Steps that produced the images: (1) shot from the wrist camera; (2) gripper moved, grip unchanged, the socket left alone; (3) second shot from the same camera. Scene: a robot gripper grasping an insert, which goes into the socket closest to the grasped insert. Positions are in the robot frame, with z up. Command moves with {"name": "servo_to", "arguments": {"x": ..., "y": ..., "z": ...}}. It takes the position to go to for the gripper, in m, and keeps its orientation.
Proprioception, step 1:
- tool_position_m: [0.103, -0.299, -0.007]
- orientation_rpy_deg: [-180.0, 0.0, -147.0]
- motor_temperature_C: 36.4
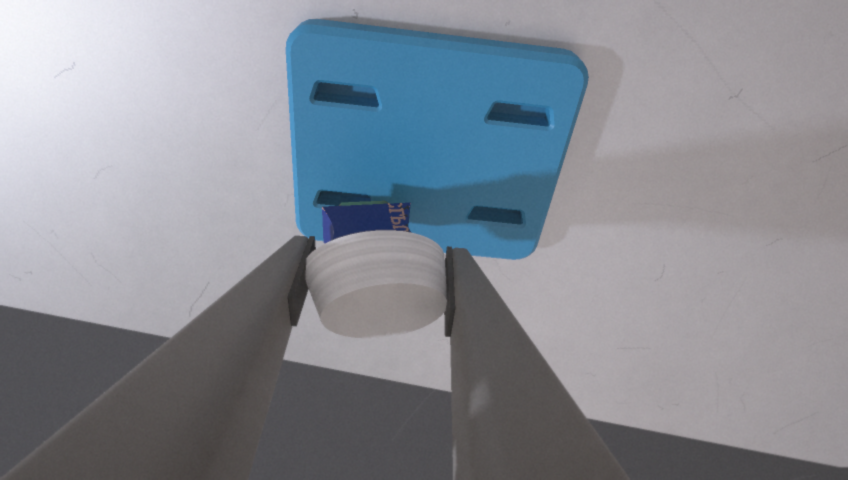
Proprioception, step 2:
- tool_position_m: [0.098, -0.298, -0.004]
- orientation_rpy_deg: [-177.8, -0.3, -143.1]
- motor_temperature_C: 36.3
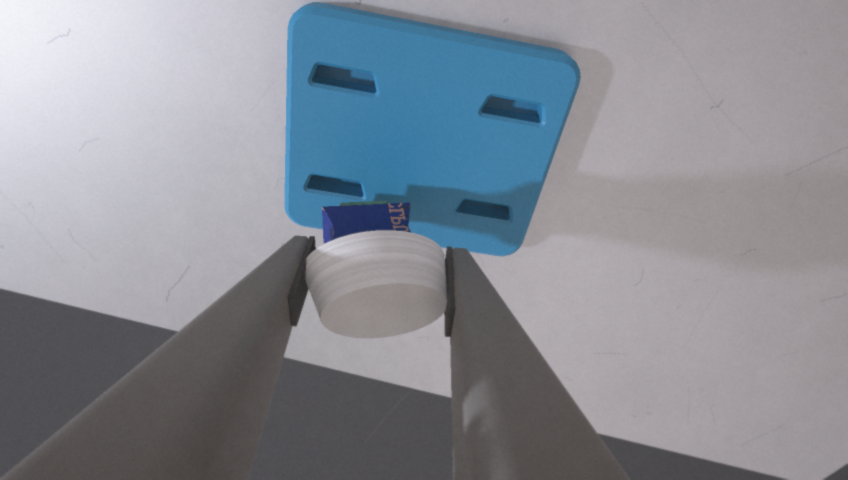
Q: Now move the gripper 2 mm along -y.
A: {"name": "servo_to", "arguments": {"x": 0.098, "y": -0.300, "z": -0.004}}
